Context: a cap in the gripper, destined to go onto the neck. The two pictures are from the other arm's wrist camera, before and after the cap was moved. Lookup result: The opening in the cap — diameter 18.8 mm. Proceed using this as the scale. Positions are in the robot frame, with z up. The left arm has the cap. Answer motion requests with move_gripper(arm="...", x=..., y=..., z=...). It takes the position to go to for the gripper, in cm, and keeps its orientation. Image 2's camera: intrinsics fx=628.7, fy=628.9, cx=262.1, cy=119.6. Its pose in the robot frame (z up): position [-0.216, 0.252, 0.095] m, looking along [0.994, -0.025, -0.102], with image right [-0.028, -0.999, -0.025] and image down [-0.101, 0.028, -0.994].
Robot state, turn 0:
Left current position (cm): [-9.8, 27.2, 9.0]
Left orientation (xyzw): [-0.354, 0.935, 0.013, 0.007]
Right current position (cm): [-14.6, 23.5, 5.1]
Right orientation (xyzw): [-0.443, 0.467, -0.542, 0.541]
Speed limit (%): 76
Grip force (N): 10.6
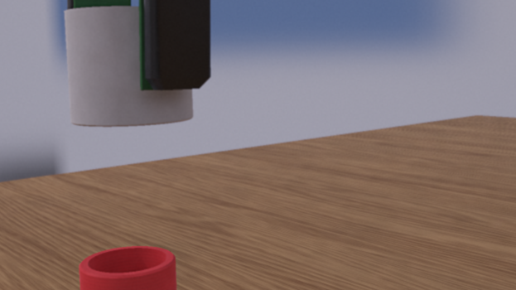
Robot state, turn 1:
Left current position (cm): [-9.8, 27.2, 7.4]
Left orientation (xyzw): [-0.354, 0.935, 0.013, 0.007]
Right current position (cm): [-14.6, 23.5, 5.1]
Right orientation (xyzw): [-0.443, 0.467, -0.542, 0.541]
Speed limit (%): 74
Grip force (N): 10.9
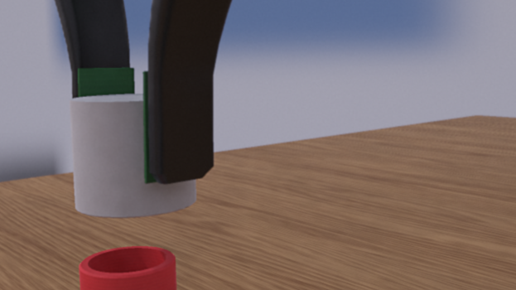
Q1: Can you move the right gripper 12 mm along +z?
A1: move_gripper(arm="right", x=-14.6, y=23.5, z=6.3)
